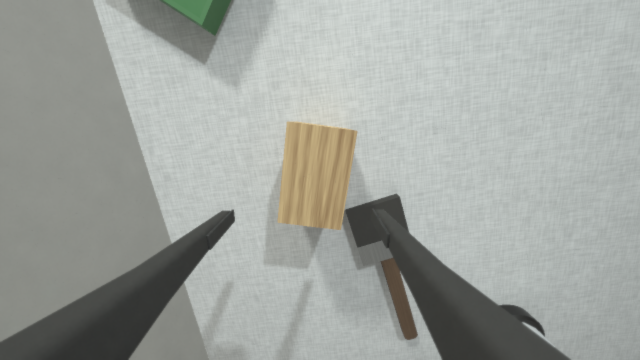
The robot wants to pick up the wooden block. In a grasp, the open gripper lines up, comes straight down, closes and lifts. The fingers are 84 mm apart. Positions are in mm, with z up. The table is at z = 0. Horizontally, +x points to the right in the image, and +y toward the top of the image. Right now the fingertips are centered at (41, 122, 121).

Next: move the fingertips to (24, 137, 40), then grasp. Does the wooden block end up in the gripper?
No.

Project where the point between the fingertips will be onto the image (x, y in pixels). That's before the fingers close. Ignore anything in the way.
(289, 166)

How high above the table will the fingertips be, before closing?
40 mm

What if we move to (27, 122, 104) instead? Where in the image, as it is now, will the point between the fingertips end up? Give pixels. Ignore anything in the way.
(283, 205)

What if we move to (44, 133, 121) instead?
(306, 198)
